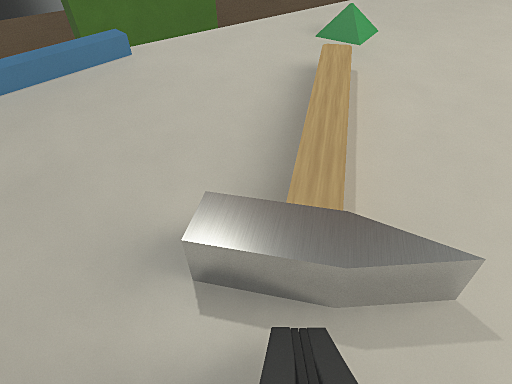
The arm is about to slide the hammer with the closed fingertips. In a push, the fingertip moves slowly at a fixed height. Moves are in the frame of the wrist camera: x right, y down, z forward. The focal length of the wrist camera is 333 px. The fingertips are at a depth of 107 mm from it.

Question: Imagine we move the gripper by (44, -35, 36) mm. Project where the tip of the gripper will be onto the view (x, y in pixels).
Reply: (390, 222)

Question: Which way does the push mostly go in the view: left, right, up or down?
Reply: up

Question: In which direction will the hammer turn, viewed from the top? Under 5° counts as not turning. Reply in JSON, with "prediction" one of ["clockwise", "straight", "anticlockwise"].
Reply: {"prediction": "anticlockwise"}
